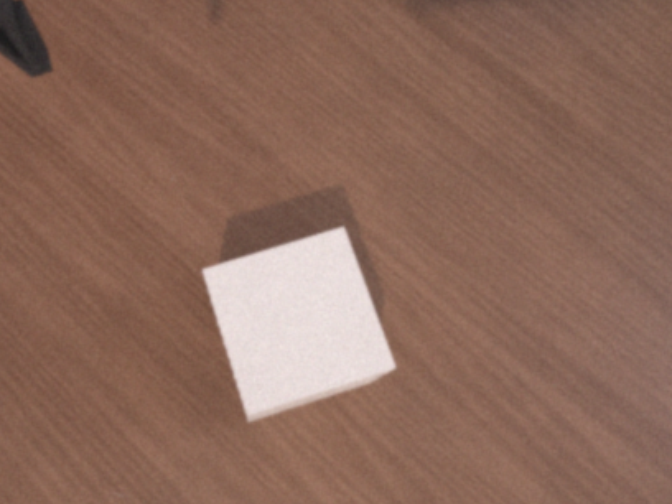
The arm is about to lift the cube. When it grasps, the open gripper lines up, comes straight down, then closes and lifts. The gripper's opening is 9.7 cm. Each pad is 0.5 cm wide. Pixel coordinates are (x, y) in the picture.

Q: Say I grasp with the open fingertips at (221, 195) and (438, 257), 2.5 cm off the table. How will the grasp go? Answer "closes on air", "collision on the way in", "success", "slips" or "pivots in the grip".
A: closes on air
